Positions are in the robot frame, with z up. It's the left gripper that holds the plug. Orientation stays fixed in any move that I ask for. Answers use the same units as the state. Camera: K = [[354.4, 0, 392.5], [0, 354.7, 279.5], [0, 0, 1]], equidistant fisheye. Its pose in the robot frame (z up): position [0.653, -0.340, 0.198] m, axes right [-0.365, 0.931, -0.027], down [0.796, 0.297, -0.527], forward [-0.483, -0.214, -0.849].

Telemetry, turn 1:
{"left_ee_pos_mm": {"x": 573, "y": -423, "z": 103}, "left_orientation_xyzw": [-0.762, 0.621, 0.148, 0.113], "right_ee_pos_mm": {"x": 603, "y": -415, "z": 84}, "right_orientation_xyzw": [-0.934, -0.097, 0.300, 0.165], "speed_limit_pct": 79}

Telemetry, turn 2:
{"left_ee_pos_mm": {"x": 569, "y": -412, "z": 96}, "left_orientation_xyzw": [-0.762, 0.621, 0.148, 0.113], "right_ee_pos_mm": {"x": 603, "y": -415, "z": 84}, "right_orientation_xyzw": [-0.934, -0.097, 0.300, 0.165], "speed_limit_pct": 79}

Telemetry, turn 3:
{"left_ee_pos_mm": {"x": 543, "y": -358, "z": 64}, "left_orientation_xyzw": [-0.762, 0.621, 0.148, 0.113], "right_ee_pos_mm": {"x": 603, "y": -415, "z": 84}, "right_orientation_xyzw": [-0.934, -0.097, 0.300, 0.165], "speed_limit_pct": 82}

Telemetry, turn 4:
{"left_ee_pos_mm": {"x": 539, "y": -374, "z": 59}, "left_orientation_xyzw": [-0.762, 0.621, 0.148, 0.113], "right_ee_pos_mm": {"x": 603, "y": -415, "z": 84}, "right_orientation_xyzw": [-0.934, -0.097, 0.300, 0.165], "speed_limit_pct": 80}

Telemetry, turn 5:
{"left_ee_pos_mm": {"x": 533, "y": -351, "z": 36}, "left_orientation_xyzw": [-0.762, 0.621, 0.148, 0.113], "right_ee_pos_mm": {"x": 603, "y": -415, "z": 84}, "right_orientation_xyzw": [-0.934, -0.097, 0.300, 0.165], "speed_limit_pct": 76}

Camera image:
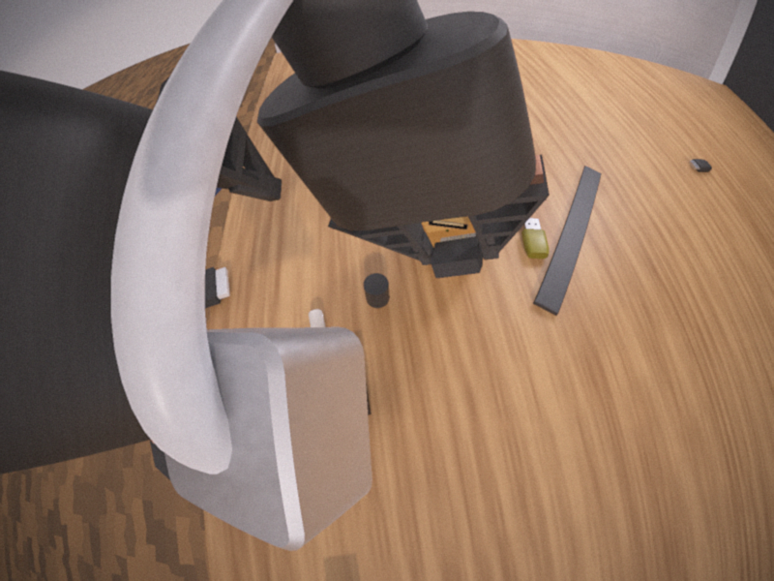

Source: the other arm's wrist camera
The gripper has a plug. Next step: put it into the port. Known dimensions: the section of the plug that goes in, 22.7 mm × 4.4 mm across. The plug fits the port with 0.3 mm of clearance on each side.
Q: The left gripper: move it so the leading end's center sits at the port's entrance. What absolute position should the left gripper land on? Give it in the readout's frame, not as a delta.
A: {"x": 527, "y": -360, "z": 38}
